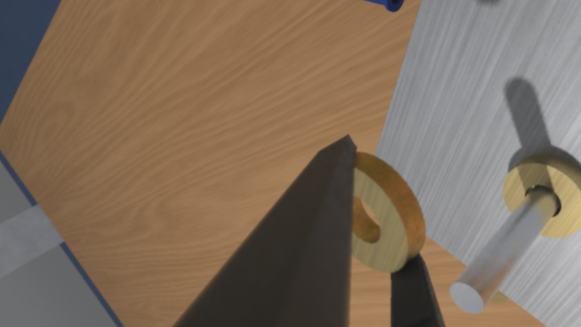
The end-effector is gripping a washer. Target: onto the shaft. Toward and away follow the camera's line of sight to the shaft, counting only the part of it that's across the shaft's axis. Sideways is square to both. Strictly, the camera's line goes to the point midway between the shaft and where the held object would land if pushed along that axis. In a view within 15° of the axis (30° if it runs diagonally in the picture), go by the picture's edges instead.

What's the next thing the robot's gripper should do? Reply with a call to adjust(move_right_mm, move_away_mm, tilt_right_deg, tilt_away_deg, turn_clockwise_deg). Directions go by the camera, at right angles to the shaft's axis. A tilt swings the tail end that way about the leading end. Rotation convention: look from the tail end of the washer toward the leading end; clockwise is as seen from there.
adjust(32.8, 20.4, 5, -3, 0)
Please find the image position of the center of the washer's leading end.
[379, 205]
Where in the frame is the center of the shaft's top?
[466, 298]
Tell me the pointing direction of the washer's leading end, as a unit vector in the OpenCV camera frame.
[0.67, -0.44, 0.59]
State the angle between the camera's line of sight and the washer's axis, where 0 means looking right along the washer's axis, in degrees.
56
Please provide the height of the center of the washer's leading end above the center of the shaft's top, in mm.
13.5
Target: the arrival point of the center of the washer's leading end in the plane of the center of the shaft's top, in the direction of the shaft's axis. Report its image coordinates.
[410, 179]
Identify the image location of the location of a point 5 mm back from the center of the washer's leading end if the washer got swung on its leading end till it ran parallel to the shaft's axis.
[366, 216]
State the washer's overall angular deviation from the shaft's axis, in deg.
6
